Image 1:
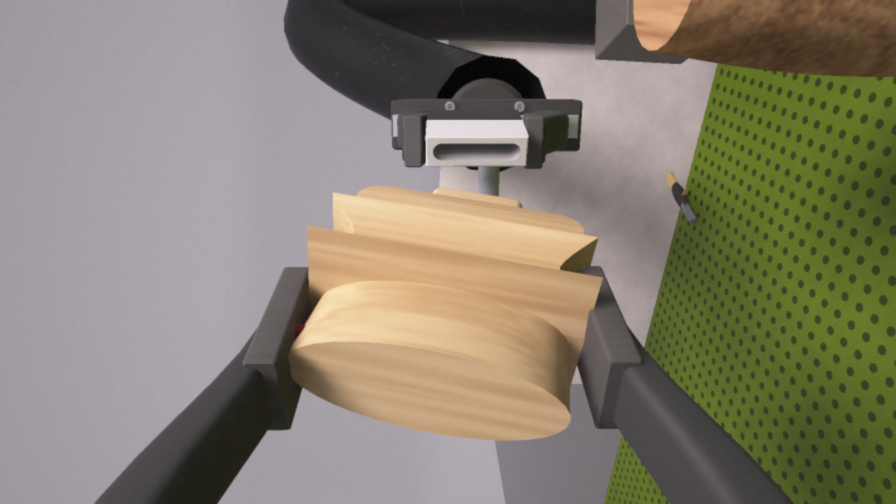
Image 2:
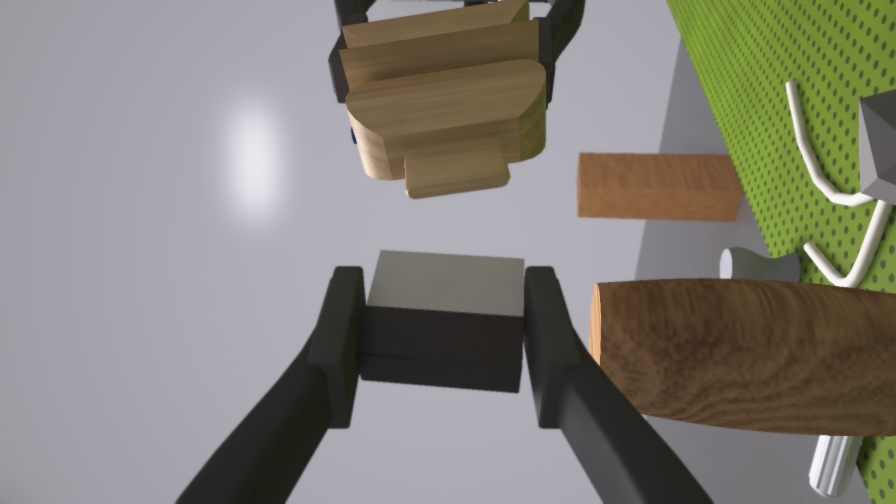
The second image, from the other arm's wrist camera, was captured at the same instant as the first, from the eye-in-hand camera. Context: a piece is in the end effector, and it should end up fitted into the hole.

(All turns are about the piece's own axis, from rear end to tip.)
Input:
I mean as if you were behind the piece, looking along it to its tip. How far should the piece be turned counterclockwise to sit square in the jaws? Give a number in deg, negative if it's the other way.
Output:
+6

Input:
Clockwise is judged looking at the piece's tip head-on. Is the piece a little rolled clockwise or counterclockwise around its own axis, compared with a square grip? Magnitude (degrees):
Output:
counterclockwise, 6°
